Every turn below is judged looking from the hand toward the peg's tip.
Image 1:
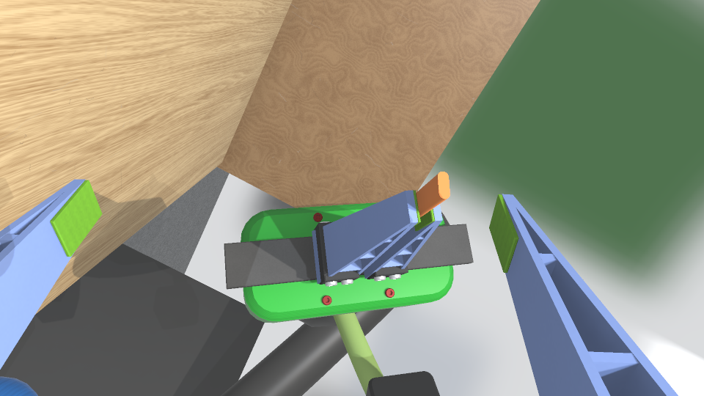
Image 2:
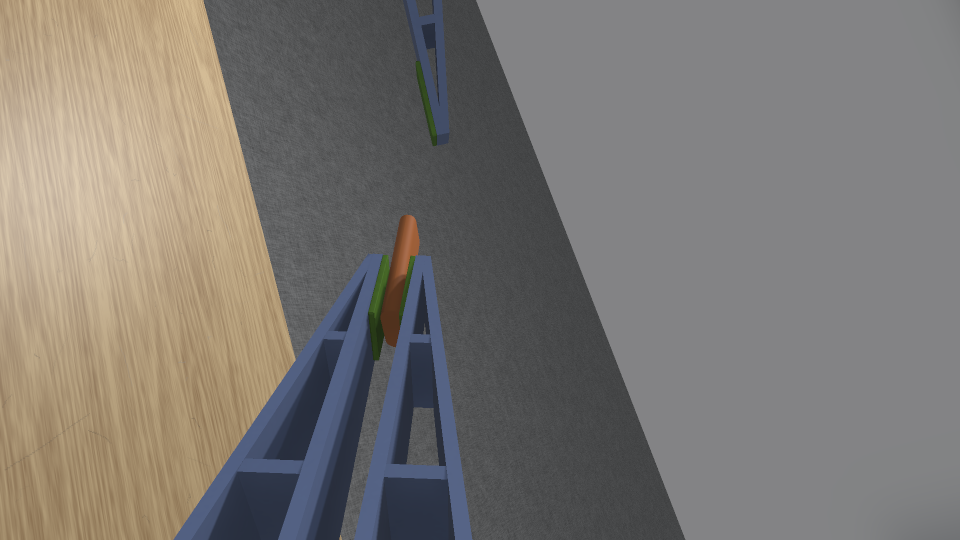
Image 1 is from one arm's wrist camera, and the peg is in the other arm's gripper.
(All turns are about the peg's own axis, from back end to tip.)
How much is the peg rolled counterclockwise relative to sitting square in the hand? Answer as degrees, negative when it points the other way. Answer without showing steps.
6
